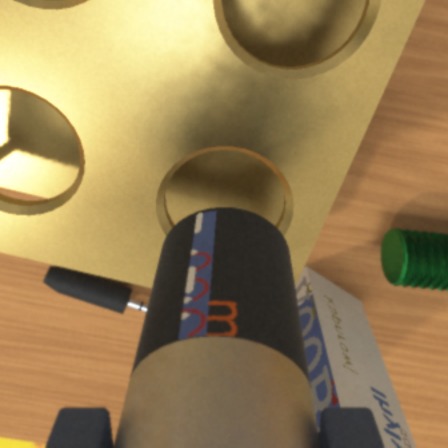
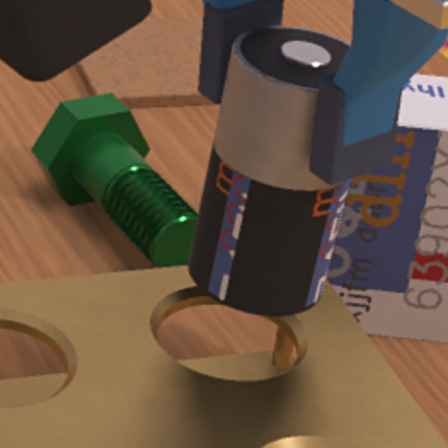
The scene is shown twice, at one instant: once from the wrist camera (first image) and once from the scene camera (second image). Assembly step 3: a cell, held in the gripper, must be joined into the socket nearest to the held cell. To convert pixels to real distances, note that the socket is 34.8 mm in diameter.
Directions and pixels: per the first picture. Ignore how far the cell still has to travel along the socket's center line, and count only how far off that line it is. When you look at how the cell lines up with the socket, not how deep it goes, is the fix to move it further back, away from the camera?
No
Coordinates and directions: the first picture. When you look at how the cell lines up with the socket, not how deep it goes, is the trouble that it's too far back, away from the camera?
Yes
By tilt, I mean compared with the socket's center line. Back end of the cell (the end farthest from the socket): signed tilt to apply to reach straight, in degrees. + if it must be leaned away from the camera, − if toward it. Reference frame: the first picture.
-3°
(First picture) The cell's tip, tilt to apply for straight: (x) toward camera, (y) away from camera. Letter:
y
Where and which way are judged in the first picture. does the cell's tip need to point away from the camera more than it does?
yes
